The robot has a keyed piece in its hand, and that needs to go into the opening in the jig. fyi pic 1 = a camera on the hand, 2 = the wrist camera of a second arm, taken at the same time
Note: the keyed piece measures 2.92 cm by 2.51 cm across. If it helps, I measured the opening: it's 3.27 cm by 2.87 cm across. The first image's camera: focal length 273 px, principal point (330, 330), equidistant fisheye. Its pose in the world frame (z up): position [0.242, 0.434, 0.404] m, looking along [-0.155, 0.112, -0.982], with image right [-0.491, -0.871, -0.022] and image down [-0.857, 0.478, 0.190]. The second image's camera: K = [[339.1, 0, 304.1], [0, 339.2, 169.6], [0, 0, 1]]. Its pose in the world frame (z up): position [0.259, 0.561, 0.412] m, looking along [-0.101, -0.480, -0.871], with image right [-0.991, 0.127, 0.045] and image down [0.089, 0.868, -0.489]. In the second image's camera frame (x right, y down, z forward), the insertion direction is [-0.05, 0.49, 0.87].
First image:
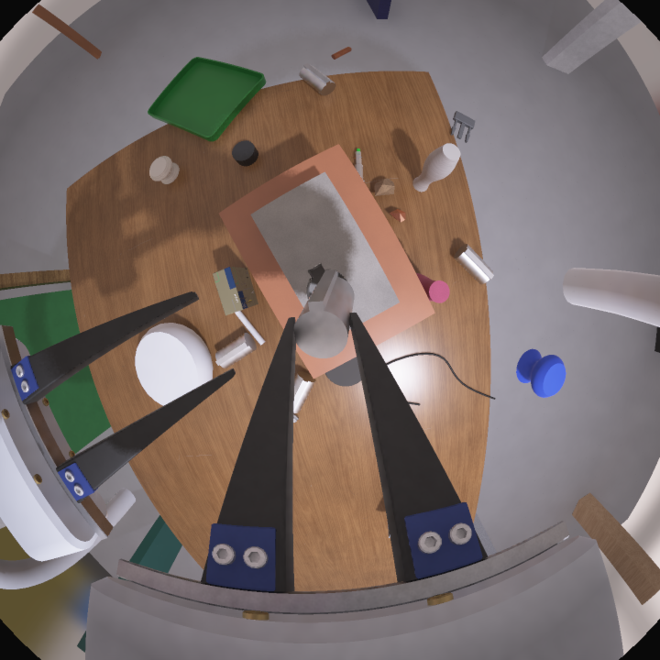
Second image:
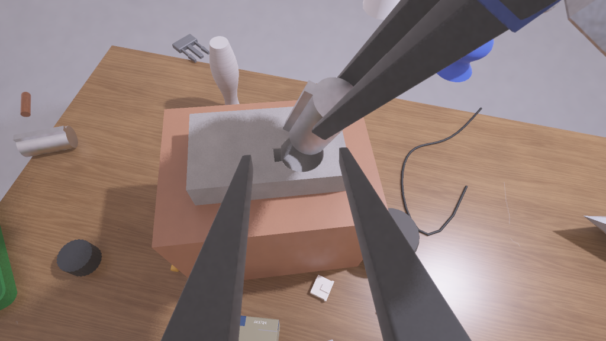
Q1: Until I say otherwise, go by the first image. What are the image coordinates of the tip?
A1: (333, 295)
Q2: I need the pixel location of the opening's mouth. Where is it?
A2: (327, 291)
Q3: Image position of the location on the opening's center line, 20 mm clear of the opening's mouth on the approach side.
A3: (326, 292)
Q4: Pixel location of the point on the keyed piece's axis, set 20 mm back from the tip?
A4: (329, 309)
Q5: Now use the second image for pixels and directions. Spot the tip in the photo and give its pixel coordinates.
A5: (308, 135)
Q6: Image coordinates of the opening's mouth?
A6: (301, 152)
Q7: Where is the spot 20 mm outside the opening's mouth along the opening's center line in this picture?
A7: (302, 135)
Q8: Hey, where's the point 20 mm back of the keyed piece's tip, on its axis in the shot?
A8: (318, 123)
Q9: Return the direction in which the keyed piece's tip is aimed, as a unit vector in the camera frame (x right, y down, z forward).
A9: [-0.28, 0.26, 0.92]
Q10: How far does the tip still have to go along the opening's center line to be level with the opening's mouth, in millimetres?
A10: 15 mm
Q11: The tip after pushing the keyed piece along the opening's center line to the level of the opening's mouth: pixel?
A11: (307, 148)
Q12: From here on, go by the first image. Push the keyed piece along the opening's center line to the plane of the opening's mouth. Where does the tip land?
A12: (334, 294)
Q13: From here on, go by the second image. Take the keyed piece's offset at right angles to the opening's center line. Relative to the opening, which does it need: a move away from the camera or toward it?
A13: toward
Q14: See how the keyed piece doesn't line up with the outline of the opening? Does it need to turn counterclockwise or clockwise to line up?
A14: counterclockwise
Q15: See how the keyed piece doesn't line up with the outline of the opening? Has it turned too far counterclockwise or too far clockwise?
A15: clockwise
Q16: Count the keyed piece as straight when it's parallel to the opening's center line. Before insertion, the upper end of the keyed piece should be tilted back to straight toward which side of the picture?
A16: Left
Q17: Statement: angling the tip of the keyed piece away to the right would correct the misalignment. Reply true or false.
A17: true
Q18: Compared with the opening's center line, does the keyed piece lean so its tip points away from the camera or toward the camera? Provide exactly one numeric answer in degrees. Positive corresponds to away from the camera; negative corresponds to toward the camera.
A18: +12
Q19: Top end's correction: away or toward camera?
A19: away
